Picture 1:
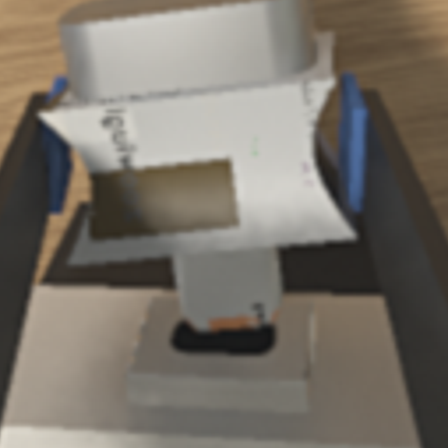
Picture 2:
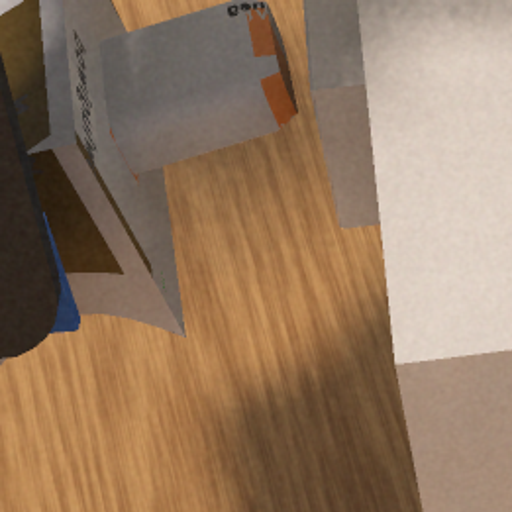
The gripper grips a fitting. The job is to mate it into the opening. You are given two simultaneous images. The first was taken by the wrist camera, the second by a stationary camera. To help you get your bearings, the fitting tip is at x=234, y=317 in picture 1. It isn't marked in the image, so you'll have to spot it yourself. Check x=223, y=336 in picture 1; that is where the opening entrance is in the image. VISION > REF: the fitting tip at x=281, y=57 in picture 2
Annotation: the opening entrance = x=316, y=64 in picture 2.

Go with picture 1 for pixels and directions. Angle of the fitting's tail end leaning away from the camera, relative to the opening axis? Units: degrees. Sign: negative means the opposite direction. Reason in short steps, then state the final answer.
If it were straight, the fitting would be seen about 53° from end-on
It's seen about 62° from end-on
Its tail end leans 62 - 53 = 9° further from the camera, so its tip points nearer to the camera
Answer: 9

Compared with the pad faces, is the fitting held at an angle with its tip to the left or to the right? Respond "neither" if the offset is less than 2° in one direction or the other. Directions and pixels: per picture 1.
right

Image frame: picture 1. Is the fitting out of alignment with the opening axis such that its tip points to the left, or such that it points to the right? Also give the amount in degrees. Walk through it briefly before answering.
Tip at x=234, y=317
50 mm back along its center line: x=194, y=63
If it were straight, that would be at x=216, y=76
The difference has a component of 20.6 px to the left
At about 5.67 px/mm, that's 20.6 / 5.67 = 3.6 mm
Its tail end leans asin(3.6 / 50) = 4° that way, so its tip points to the right
Answer: right, 4°

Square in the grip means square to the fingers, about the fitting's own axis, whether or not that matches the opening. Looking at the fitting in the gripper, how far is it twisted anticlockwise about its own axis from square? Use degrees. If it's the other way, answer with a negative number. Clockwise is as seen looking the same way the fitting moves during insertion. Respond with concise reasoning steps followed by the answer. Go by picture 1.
Across its tip, its midline runs from x=193, y=320 to x=276, y=313
Square in the fingers, that would run from x=193, y=322 to x=276, y=311
So it's rolled about 6° clockwise
Answer: -6

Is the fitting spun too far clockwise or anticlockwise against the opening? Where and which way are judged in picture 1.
anticlockwise

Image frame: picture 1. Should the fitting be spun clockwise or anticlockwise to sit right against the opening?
clockwise
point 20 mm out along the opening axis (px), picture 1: x=216, y=246
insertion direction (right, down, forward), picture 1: [0.07, 0.93, 0.35]
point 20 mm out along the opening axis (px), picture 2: x=153, y=83
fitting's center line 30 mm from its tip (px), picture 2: x=50, y=127
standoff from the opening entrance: 4.2 mm
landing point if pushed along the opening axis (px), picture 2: x=315, y=53
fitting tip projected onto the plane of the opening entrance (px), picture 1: x=236, y=335
